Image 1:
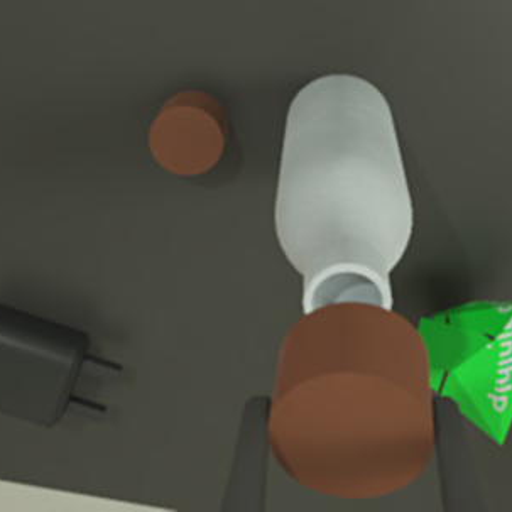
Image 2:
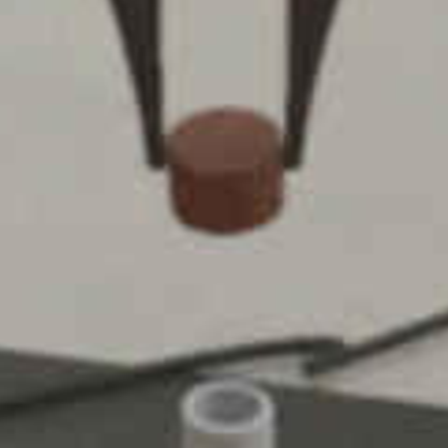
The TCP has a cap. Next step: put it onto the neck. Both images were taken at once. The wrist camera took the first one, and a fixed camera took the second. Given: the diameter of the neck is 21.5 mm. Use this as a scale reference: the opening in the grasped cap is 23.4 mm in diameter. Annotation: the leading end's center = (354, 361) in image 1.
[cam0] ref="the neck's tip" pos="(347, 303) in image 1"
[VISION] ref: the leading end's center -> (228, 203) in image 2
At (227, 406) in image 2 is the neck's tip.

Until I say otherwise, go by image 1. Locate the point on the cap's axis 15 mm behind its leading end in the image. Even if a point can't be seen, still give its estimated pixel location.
(350, 423)
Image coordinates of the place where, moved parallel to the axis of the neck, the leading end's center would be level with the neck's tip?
(347, 240)
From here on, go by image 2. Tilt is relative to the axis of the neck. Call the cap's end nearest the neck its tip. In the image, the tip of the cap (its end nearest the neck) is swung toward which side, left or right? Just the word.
right
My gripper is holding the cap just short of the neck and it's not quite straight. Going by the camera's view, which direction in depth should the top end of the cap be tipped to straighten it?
Away from the camera
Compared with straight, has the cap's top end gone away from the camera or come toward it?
Toward
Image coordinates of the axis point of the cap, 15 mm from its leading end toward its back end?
(223, 150)
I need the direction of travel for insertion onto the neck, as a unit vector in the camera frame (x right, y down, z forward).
[0.03, 0.84, 0.55]
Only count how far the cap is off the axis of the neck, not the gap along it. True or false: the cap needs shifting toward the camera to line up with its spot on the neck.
True
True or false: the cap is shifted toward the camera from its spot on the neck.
False
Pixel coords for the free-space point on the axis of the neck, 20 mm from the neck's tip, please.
(227, 335)
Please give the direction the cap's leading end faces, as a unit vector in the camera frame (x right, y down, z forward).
[0.10, 0.78, 0.62]
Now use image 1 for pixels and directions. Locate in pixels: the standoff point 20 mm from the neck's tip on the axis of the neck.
(349, 353)
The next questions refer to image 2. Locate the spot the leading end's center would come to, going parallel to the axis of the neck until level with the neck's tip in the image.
(227, 367)
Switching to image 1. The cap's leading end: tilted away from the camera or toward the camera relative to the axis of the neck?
Toward
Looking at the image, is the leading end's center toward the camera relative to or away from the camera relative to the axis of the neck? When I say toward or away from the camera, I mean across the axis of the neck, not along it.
Toward
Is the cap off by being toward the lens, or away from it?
Toward the lens, 17 mm.
